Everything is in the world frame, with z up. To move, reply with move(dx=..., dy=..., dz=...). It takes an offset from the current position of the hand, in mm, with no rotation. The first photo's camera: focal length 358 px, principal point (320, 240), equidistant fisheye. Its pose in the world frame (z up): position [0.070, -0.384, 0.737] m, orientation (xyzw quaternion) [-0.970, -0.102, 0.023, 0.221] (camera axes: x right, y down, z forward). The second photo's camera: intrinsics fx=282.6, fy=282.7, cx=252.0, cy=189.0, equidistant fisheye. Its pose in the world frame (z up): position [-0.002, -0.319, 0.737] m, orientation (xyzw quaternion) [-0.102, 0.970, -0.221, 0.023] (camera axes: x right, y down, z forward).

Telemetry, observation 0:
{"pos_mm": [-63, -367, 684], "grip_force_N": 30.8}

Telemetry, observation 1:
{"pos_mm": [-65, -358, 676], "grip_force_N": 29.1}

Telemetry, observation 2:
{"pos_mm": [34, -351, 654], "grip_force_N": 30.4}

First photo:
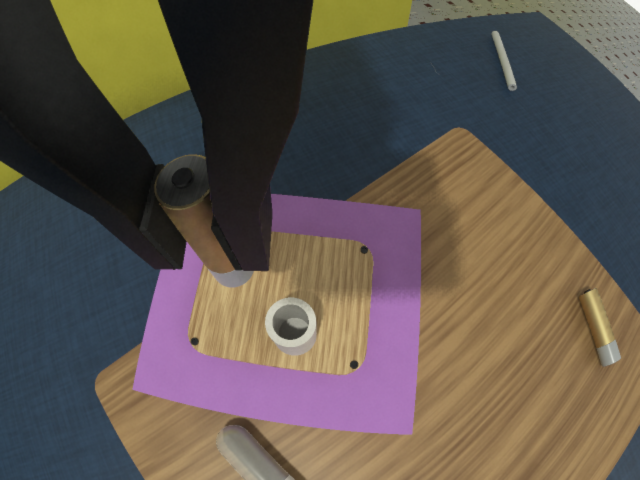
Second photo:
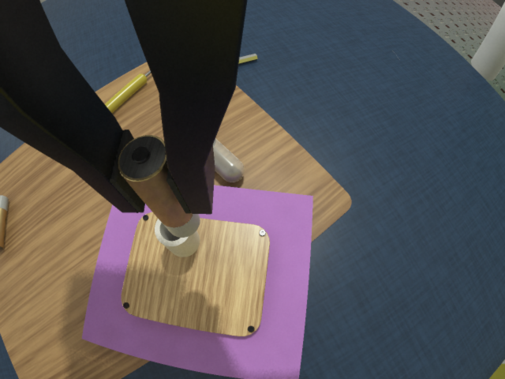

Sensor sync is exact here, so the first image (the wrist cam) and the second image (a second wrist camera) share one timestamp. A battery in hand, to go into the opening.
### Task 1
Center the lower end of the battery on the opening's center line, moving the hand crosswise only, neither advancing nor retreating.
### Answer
move(dx=18, dy=-6, dz=0)
